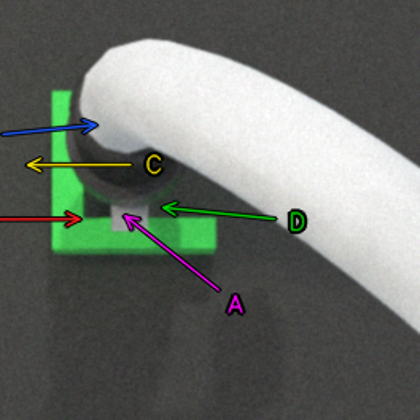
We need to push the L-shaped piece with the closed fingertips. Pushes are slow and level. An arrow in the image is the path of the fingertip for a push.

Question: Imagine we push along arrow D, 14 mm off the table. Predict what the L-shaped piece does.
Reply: It slides along with almost no turn.
